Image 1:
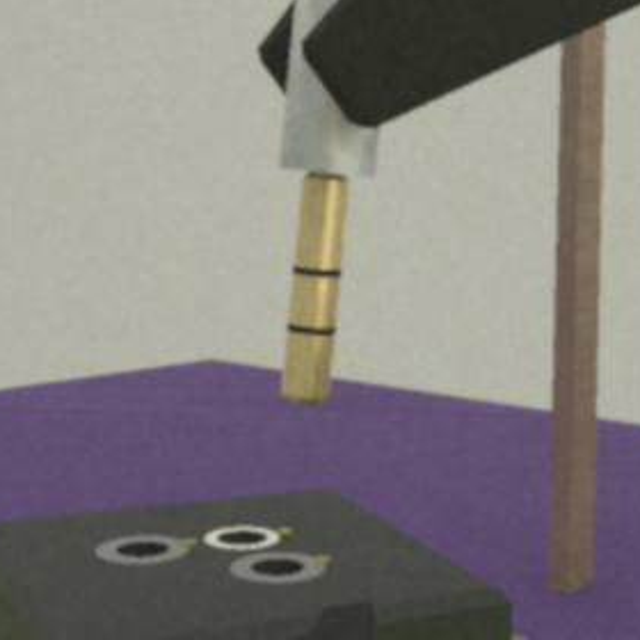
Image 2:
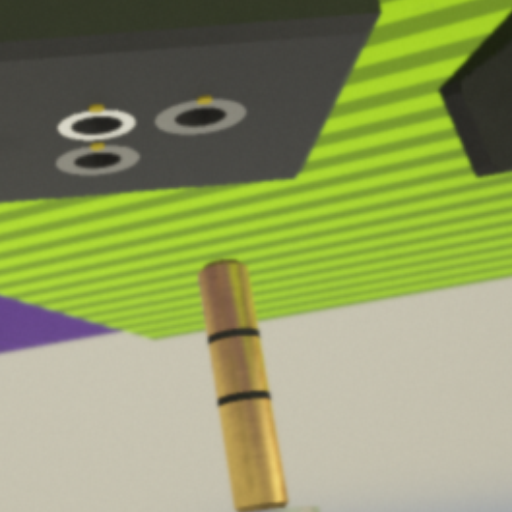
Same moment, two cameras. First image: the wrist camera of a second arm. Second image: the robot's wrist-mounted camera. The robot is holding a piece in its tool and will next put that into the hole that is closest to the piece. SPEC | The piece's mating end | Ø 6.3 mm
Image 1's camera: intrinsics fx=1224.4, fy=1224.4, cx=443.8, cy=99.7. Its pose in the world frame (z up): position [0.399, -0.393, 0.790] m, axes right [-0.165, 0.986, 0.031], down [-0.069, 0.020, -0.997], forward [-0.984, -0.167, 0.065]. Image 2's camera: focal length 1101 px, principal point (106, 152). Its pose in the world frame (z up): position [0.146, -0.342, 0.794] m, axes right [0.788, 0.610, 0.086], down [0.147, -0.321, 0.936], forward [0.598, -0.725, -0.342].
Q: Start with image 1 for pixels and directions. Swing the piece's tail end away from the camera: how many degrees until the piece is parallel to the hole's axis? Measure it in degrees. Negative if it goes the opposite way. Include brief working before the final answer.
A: If it were straight, the piece would be seen about 80° from end-on
It's seen about 79° from end-on
Its tail end leans 80 - 79 = 1° closer to the camera, so its tip points farther from the camera
Answer: 1
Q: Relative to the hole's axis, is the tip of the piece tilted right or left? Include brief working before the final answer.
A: Tip at (304, 400)
30 mm back along its center line: (326, 172)
If it were straight, that would be at (313, 171)
The difference has a component of 13.9 px right
At about 7.57 px/mm, that's 13.9 / 7.57 = 1.8 mm
Its tail end leans asin(1.8 / 30) = 3° that way, so its tip points left
Answer: Left
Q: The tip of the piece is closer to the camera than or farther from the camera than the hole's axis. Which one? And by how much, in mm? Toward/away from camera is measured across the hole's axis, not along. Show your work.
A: Image 1: tip at (304, 400), hole at (277, 567)
Image 2: tip at (221, 264), hole at (200, 117)
Let g be the gap along the axis, d the offset away from image 1's camera, and s the offset to the right in image 1
s ≈ 2.6 mm
In image 1 it looks 20.4 mm out along the axis: 0.95 g + 0.3 d = 20.4
In image 2 it looks 0.3 mm across the axis (right is positive): -0.88 d + 0.48 s = 0.3
Solving: g = 21.1 mm, d = 1.1 mm
Answer: Farther, 1.1 mm
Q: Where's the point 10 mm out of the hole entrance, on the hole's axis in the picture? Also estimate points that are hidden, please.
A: (280, 488)
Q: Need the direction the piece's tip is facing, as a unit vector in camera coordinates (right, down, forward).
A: [-0.09, 0.99, -0.06]
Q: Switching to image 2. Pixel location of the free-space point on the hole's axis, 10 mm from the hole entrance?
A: (209, 187)
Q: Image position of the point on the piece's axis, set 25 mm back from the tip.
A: (255, 469)
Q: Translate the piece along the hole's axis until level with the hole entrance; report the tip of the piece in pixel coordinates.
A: (202, 109)
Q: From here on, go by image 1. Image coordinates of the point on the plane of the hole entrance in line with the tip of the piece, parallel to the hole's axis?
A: (298, 564)
